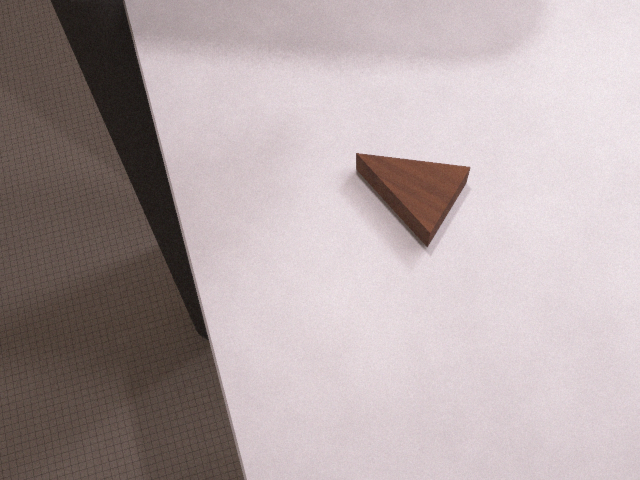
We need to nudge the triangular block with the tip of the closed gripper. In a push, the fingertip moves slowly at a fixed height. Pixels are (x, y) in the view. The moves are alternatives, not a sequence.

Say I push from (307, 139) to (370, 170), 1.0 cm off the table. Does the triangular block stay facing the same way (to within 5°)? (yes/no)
yes

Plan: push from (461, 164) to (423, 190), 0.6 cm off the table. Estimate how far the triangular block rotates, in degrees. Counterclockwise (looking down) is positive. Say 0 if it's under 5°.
-15

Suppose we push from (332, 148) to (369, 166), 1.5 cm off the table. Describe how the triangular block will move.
It slides along with almost no turn.

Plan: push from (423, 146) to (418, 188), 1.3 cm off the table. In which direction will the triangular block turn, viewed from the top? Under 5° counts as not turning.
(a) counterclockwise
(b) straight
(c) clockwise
b

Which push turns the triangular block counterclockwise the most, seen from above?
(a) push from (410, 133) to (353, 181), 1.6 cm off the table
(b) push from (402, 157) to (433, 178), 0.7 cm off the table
(a)

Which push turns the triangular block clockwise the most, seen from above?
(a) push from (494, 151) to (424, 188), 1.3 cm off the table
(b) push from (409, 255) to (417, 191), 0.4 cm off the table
(a)
